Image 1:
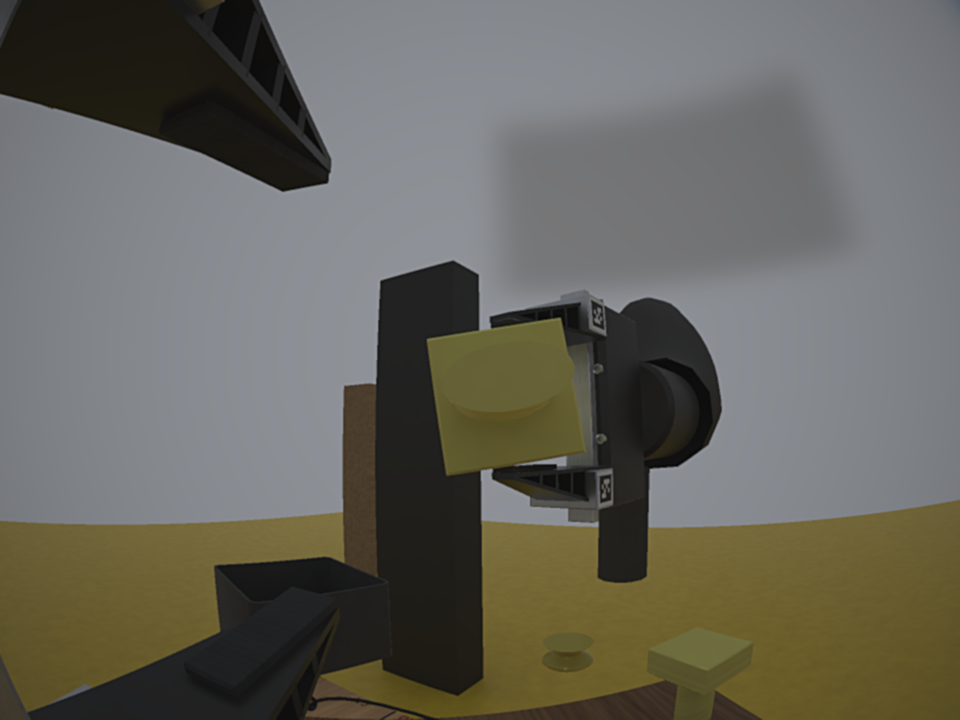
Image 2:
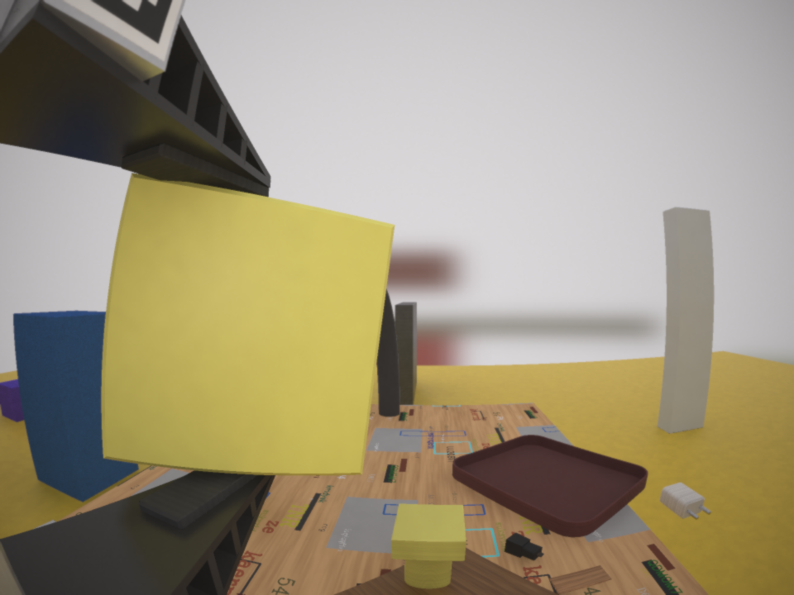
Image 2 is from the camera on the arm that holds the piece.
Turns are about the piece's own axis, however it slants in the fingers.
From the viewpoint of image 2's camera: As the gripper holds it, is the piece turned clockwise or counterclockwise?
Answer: clockwise
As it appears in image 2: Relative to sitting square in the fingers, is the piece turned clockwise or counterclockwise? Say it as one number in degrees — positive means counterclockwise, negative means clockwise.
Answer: -8
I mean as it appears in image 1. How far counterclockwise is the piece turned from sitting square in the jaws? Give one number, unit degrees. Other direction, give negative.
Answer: 8
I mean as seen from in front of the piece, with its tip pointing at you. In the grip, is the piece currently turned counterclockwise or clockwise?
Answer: counterclockwise
